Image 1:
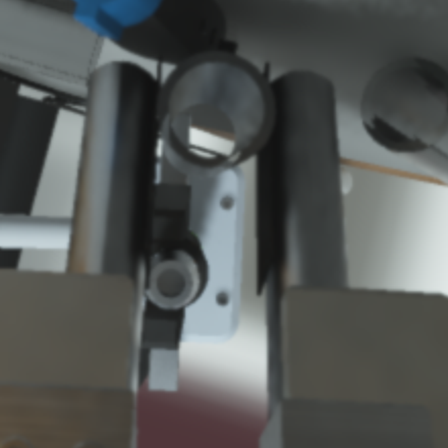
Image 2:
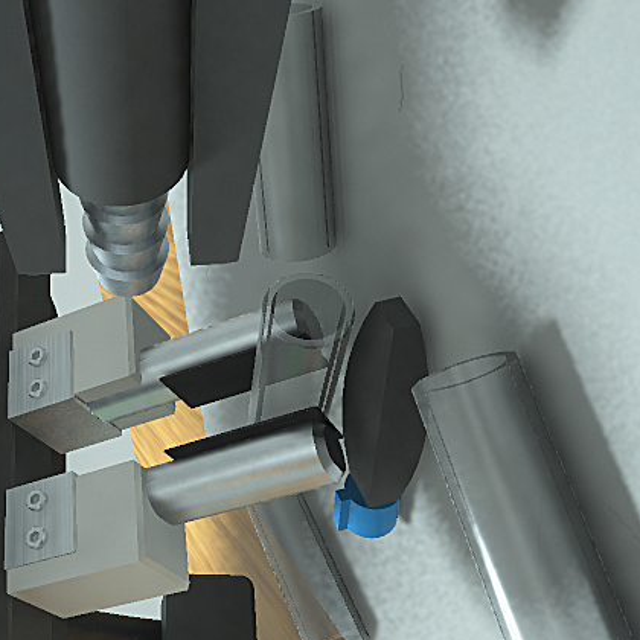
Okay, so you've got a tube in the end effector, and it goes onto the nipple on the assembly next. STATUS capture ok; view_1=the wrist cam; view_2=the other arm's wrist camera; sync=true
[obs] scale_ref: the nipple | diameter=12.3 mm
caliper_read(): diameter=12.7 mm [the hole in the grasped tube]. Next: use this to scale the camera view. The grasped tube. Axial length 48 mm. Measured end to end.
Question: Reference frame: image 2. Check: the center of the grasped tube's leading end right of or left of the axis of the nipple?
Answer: Right
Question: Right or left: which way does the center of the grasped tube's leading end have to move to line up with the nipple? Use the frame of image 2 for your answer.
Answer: Left
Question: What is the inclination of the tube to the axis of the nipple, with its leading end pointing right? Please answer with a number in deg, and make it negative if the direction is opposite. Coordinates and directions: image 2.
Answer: 0
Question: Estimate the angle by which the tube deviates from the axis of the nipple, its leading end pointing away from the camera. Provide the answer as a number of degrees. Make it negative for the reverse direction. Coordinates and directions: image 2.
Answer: -1
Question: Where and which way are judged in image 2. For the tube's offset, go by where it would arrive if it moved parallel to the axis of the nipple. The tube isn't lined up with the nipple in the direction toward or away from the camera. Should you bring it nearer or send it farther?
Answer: Nearer
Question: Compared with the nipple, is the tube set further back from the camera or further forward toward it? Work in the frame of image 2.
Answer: Further back
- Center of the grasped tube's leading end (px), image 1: [202, 136]
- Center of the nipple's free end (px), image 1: [170, 283]
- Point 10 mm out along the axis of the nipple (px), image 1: [170, 288]
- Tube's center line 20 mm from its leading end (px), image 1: [206, 127]
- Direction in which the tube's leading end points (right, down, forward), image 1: [0.01, 0.09, 1.00]
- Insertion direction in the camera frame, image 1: [0.02, 0.09, 1.00]
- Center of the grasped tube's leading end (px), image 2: [308, 308]
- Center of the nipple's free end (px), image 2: [129, 271]
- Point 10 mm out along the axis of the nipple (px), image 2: [131, 309]
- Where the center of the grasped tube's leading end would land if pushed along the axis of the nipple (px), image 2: [322, 235]
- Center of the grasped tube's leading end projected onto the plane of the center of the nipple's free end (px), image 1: [200, 143]
